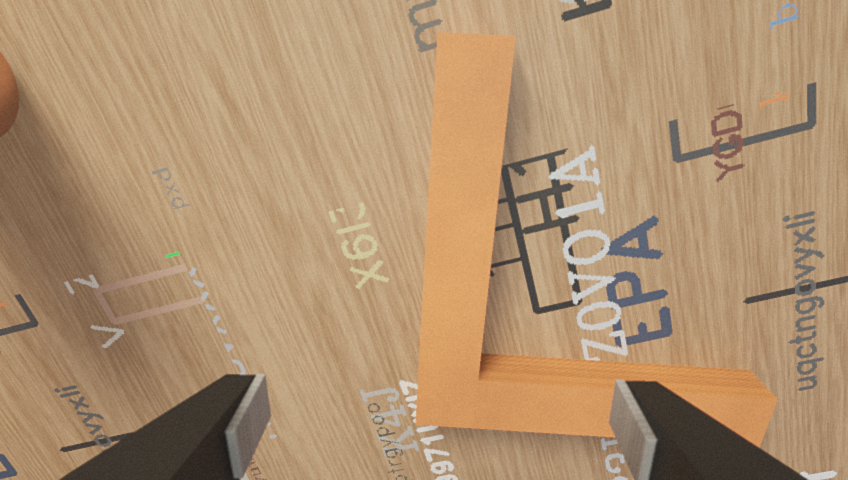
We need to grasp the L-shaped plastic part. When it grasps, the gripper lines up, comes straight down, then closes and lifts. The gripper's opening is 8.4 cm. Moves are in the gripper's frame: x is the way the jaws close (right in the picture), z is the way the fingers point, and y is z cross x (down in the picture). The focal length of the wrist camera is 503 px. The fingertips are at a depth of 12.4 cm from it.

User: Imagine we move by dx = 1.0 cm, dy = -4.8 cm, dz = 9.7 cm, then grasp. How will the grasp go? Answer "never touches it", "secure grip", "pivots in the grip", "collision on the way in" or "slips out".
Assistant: secure grip
